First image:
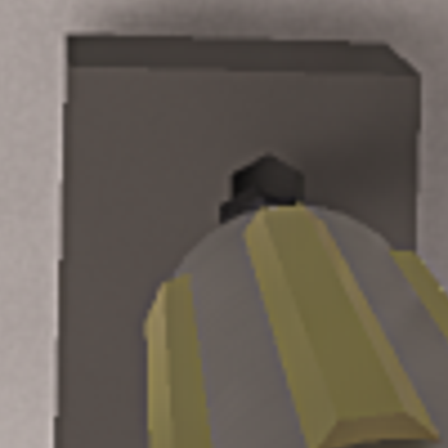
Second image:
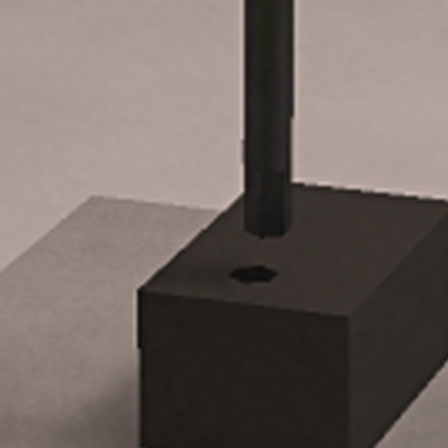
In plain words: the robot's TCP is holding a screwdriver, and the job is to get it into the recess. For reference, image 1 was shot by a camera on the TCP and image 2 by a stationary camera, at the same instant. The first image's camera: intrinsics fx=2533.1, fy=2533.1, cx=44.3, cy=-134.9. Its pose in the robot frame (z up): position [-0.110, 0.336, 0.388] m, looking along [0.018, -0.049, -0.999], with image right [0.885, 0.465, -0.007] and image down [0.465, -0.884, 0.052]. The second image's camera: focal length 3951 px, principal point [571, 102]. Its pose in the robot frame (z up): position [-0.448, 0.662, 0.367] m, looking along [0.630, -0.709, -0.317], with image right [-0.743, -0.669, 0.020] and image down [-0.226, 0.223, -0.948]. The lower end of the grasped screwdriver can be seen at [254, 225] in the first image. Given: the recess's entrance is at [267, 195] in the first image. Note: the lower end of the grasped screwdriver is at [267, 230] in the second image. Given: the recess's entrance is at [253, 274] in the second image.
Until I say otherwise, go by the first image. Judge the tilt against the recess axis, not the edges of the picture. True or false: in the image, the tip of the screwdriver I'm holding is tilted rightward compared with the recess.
True
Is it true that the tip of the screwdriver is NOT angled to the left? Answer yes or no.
yes
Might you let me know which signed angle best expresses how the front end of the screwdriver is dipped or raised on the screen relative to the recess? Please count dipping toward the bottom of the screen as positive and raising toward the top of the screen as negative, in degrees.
+3°
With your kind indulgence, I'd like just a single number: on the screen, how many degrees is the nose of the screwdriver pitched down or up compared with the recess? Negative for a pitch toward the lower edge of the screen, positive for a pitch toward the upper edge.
-3°
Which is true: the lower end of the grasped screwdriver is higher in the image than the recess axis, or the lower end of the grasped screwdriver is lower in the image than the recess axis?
lower
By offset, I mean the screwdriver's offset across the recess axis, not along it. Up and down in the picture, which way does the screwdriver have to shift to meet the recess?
Up
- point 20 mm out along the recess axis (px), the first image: [288, 241]
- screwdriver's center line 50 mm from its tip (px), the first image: [290, 332]
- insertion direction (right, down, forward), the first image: [0.01, -0.05, 1.00]
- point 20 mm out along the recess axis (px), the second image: [252, 138]
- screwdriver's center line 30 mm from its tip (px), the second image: [268, 28]
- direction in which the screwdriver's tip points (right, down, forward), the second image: [-0.03, 0.93, 0.37]
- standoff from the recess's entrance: 6 mm
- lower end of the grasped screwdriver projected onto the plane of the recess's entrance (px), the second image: [267, 272]
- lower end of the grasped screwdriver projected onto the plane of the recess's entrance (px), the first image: [248, 211]
